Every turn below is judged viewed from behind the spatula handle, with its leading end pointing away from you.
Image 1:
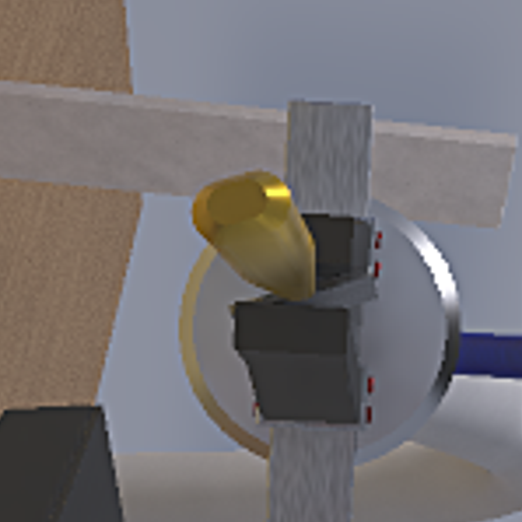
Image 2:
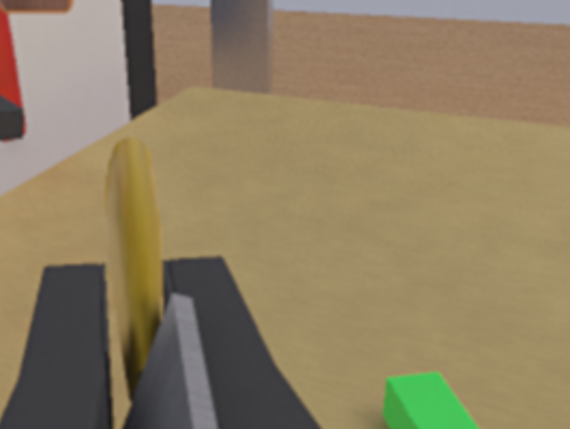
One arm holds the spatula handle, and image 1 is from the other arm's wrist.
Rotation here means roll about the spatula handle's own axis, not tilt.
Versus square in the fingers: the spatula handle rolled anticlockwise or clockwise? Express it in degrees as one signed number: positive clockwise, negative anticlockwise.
20
